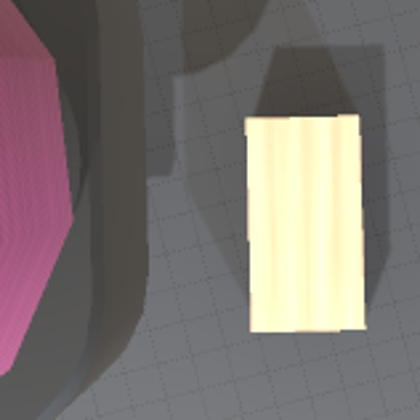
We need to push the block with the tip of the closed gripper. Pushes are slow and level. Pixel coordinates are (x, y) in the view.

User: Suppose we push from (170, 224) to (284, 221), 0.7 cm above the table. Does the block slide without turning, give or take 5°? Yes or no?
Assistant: Yes
